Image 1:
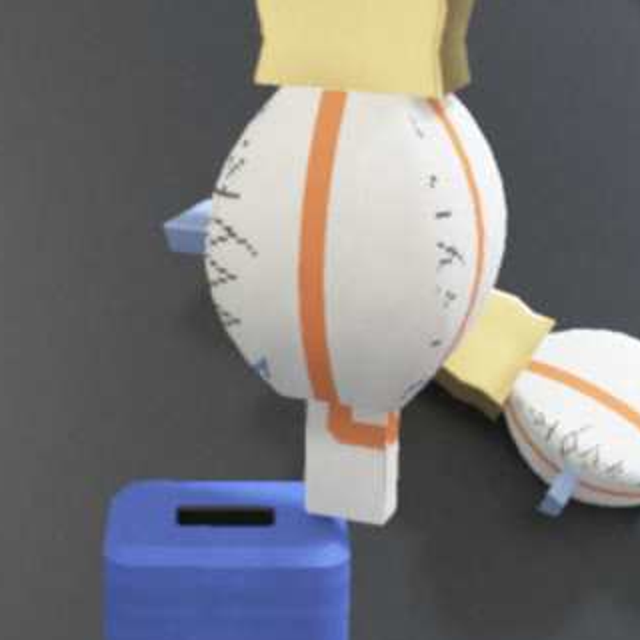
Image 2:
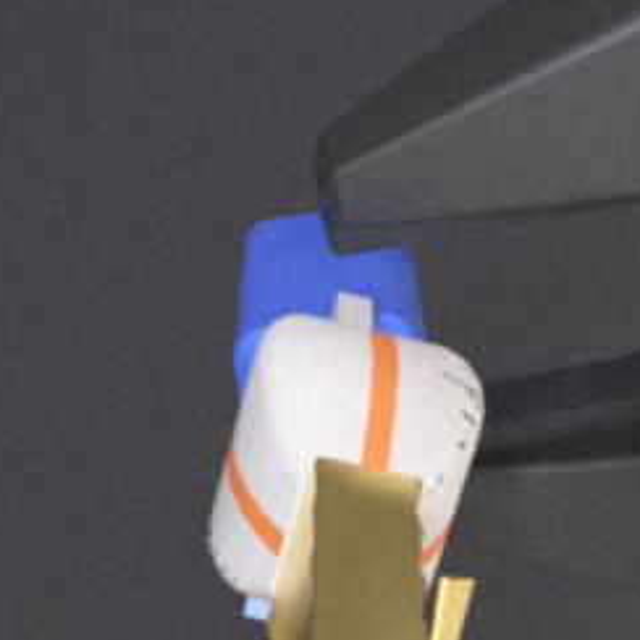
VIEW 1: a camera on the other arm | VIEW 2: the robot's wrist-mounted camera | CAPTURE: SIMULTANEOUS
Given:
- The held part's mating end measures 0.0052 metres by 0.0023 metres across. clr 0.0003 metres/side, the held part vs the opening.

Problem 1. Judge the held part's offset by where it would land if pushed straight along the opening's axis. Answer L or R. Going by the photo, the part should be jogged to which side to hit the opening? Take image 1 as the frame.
L
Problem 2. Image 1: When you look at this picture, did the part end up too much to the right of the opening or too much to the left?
right
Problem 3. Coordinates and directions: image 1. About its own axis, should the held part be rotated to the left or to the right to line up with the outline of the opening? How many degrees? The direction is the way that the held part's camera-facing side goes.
23° right
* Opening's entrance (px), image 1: [225, 515]
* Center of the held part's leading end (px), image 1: [349, 511]
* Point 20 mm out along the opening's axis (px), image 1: [227, 203]
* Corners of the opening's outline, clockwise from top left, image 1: [180, 506], [271, 507], [271, 525], [178, 524]
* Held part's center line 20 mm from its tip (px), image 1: [359, 195]
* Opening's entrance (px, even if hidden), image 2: [342, 428]
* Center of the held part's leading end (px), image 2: [345, 329]
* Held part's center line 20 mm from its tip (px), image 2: [344, 490]
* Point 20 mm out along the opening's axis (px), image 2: [340, 597]
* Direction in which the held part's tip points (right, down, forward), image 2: [0.01, -0.44, 0.90]
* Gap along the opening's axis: 0.9 mm
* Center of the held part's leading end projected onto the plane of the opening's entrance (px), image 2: [345, 323]
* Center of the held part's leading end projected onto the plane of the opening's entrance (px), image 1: [349, 525]
